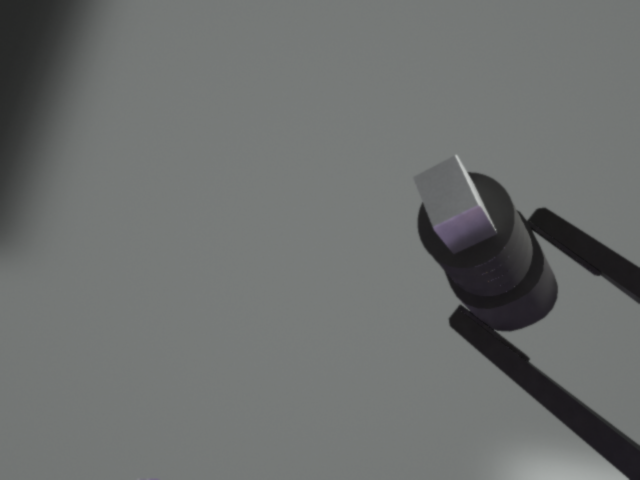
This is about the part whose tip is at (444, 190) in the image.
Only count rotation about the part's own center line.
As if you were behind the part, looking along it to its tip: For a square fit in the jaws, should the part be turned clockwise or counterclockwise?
clockwise
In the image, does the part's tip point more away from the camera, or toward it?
toward
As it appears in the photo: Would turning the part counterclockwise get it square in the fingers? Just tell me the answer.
yes
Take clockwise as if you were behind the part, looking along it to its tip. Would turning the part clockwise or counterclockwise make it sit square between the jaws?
clockwise
